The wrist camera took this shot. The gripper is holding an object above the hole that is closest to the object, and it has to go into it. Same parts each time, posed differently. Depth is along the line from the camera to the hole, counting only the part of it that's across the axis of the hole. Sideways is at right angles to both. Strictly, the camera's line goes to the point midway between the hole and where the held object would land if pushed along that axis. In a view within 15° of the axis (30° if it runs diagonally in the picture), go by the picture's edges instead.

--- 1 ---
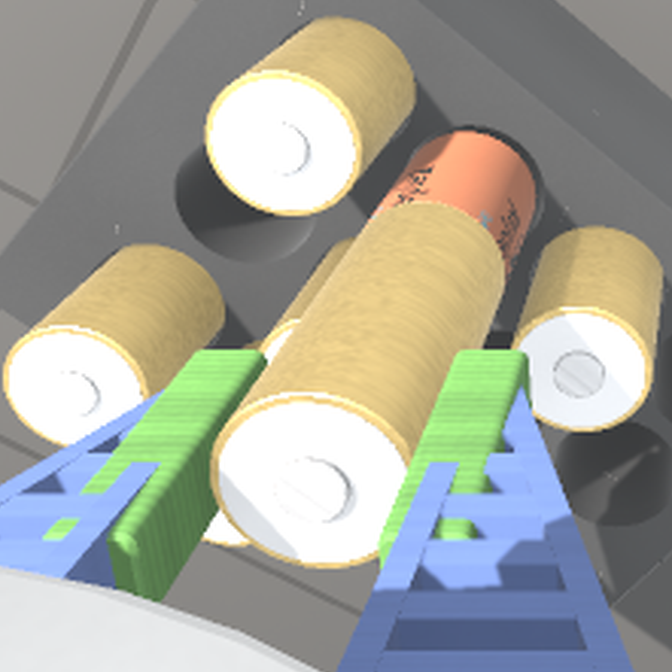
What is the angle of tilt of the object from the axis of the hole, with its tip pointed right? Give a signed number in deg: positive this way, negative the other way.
0
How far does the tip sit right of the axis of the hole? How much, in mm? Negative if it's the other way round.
-0.4
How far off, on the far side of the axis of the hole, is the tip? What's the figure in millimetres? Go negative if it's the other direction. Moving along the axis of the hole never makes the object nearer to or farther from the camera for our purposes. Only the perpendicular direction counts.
+0.4
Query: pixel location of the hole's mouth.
[474, 191]
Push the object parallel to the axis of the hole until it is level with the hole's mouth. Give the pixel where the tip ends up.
[470, 192]

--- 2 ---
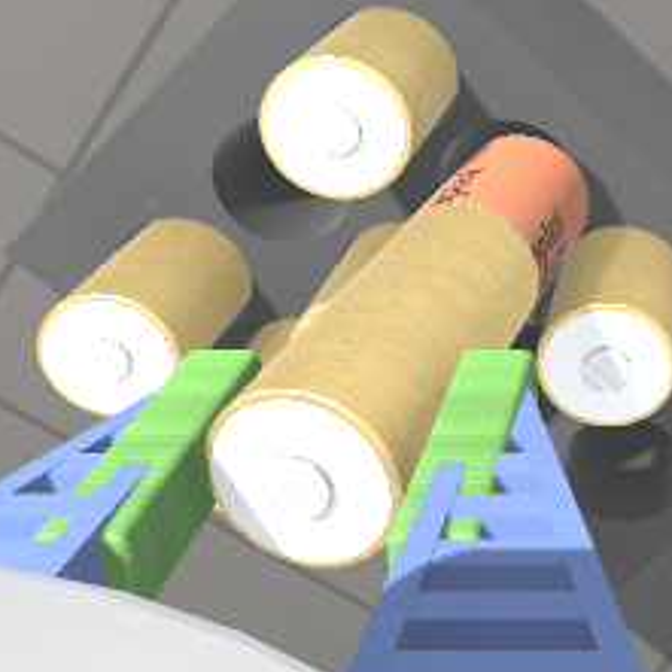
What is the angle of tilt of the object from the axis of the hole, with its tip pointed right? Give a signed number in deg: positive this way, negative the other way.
+8
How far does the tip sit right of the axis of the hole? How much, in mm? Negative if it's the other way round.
+3.3
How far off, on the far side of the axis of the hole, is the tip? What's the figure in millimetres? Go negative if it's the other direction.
-1.6
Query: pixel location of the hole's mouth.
[507, 184]
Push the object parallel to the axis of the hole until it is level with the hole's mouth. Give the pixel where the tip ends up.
[530, 184]

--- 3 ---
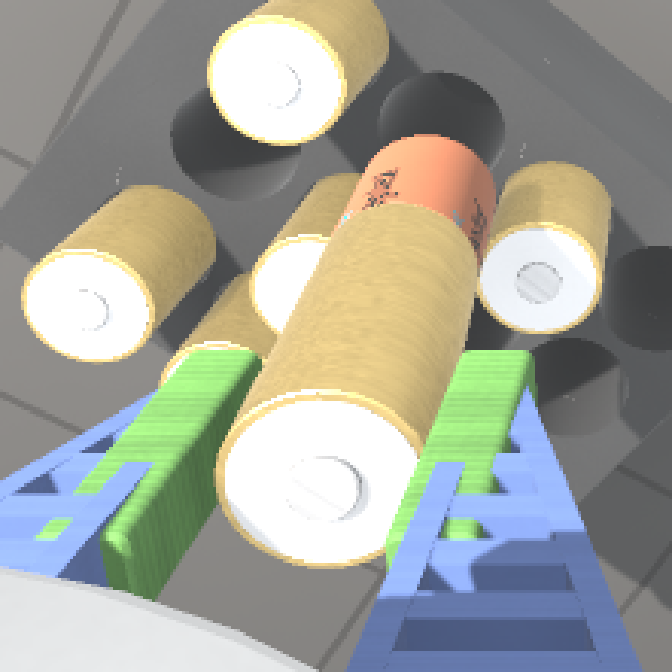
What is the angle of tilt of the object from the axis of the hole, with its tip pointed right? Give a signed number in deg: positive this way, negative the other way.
-3
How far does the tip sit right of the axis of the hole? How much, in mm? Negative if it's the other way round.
+3.1
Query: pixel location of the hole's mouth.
[442, 131]
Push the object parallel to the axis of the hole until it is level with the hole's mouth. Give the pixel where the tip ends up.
[457, 138]

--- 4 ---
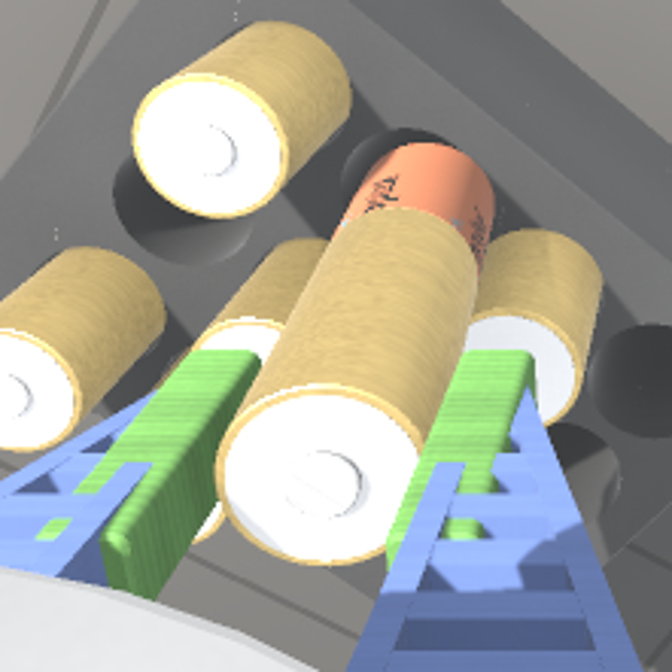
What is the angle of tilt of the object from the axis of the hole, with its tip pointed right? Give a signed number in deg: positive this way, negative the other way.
-6
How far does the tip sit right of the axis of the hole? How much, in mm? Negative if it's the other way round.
+2.9
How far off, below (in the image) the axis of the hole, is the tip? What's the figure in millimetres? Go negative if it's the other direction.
+1.2
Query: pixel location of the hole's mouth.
[411, 193]
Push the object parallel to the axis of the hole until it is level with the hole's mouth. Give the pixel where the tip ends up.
[429, 200]

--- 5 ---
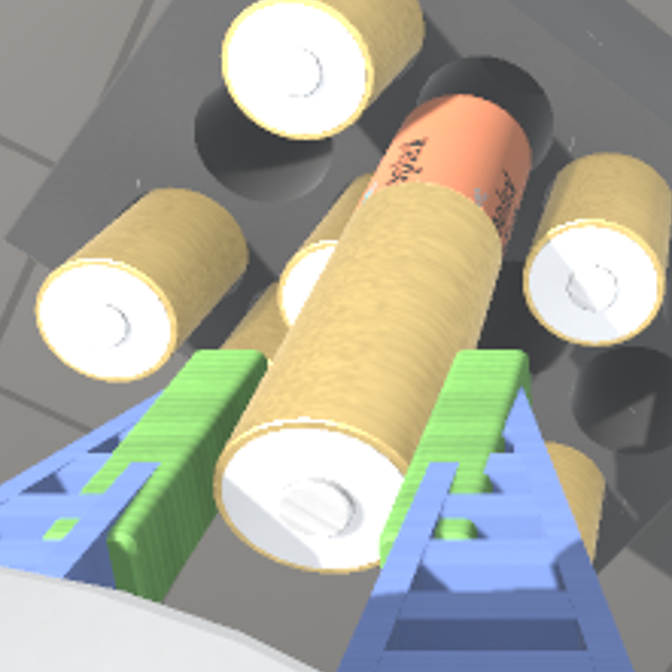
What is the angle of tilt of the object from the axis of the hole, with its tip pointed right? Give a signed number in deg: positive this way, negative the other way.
-4
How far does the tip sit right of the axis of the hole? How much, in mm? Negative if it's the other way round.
-0.2
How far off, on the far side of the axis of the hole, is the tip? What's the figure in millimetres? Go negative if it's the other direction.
+2.8
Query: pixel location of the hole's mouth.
[484, 122]
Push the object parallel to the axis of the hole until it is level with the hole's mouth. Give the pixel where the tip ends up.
[475, 134]

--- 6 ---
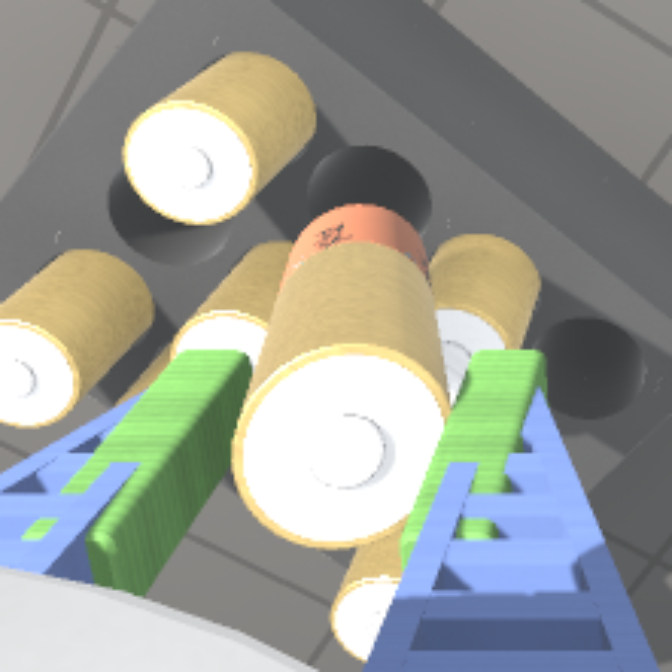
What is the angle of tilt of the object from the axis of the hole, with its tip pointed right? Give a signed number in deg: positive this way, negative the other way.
-17
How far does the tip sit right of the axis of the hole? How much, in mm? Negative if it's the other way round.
+6.5
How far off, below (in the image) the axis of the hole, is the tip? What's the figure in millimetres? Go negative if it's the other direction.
-0.8
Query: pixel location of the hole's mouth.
[369, 202]
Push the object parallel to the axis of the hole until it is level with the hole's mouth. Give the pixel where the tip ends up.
[404, 198]

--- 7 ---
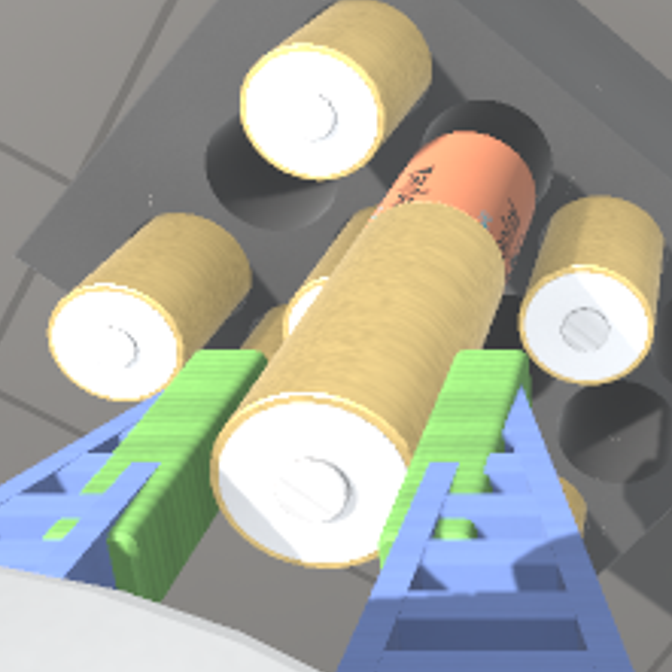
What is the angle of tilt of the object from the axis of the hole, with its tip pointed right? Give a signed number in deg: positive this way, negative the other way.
0
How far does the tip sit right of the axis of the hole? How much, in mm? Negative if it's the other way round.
0.0
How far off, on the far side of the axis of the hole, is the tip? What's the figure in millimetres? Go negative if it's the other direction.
0.0
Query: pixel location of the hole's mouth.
[486, 162]
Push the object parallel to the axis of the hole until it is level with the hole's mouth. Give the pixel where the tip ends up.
[486, 162]

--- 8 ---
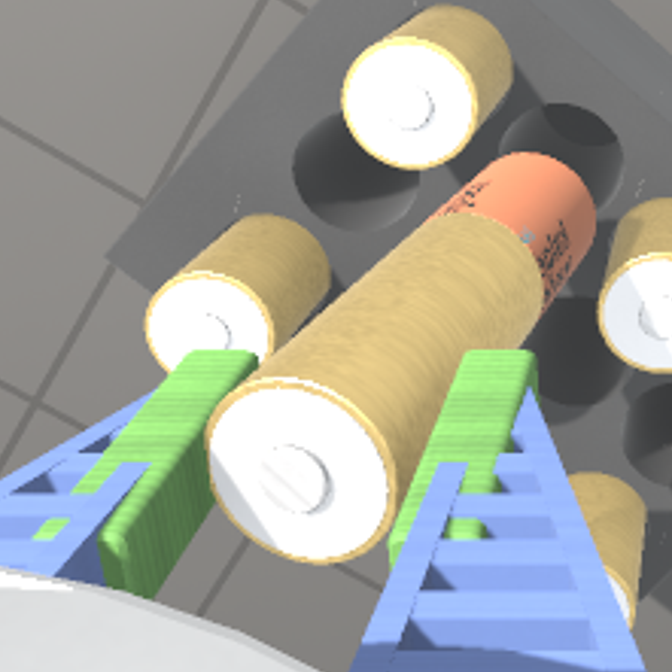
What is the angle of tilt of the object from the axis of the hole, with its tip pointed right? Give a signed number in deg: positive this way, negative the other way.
+8
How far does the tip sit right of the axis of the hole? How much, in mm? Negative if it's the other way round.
-0.7
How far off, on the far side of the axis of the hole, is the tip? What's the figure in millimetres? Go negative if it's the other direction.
+1.7
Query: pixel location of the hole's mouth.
[561, 164]
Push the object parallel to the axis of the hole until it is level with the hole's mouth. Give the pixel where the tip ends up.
[553, 171]
